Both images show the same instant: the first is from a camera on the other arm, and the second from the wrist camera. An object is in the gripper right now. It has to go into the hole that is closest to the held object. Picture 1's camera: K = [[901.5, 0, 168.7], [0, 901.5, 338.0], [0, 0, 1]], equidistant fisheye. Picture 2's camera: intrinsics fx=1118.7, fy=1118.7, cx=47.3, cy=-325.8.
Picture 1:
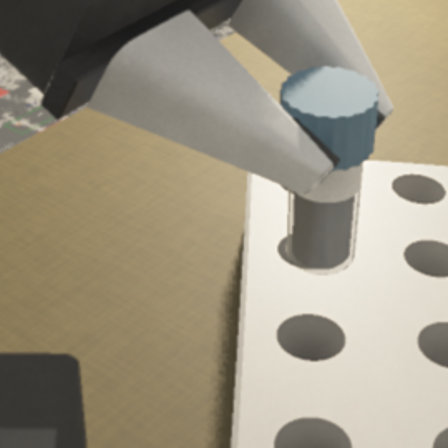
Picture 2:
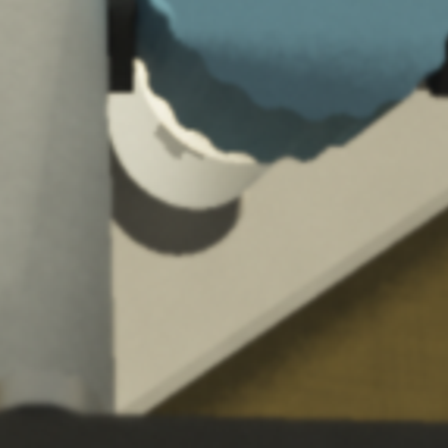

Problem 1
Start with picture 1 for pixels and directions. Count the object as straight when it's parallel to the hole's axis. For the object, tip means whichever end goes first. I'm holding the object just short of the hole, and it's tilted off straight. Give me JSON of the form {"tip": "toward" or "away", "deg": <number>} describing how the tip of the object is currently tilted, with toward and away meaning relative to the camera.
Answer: {"tip": "away", "deg": 5}

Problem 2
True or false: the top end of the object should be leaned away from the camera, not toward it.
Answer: True

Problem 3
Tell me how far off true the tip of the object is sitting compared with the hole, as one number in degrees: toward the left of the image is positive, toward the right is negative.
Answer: -2°
